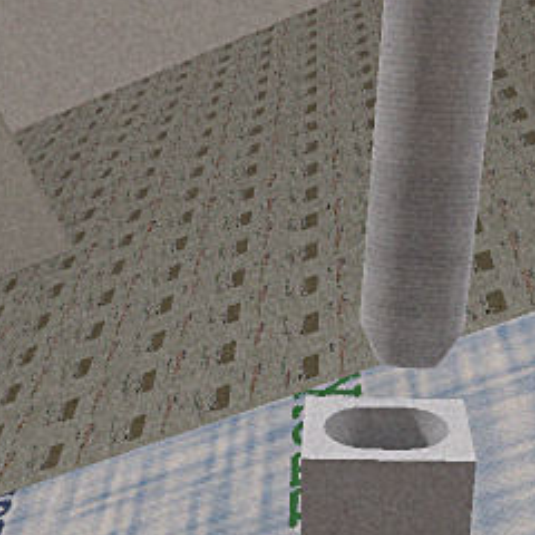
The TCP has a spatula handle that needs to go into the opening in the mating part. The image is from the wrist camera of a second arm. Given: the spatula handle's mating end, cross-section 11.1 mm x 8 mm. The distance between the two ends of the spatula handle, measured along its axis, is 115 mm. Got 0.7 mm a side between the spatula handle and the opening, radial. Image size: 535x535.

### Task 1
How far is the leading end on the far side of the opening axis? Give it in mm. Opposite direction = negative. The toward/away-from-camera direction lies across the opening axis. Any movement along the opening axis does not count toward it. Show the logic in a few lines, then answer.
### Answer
Leading end at (408, 360), opening at (386, 427)
Gap along the axis ≈ 2.6 mm
Pushed straight in, it lands at (407, 383)
Its miss has a component of 45.0 px to the far side
Scale that way ≈ 4.19 px/mm
Offset = 45.0 / 4.19 = 10.7 mm
Answer: 10.7

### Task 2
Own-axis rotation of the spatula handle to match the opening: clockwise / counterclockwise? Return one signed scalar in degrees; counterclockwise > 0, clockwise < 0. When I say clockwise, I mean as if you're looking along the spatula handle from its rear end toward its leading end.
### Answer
-1

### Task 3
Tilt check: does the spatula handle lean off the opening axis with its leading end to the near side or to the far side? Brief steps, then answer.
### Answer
If it were straight, the spatula handle would be seen about 66° from end-on
It's seen about 72° from end-on
Its rear end leans 72 - 66 = 6° to the far side, so its leading end points to the near side
Answer: near side

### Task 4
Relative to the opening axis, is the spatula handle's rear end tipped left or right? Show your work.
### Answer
Leading end at (408, 360)
30 mm back along its center line: (436, 67)
If it were straight, that would be at (422, 71)
The difference has a component of 13.6 px right
At about 10.42 px/mm, that's 13.6 / 10.42 = 1.3 mm
Its rear end leans asin(1.3 / 30) = 2° that way, so its leading end points left
Answer: right
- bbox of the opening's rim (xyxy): [324, 406, 448, 449]
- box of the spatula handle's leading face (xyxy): [377, 353, 439, 368]
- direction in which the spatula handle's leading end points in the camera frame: [-0.06, 0.92, 0.39]
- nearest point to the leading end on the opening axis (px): (387, 403)
